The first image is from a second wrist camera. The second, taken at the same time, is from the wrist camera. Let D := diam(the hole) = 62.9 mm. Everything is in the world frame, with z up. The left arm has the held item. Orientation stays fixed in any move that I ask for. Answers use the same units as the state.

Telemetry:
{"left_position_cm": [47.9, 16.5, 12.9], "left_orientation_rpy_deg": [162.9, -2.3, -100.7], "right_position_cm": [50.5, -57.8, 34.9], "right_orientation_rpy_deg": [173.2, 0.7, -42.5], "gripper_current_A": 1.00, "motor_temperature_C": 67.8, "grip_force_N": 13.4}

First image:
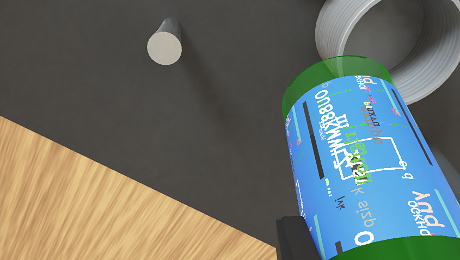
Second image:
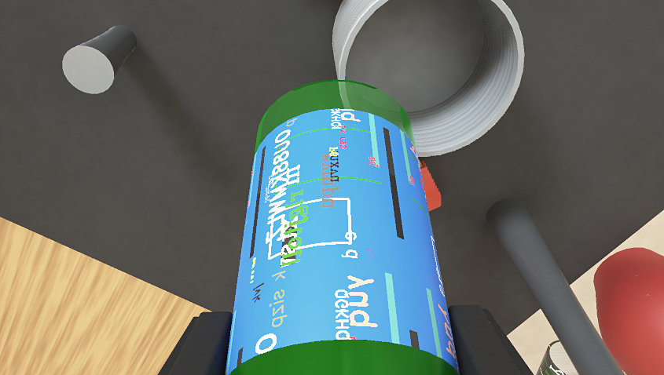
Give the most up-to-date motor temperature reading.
67.8 C
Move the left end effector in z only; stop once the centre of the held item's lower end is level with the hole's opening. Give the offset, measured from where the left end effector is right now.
[0.0, 0.0, -1.1]
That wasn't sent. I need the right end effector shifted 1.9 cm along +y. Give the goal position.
[50.5, -55.9, 34.9]
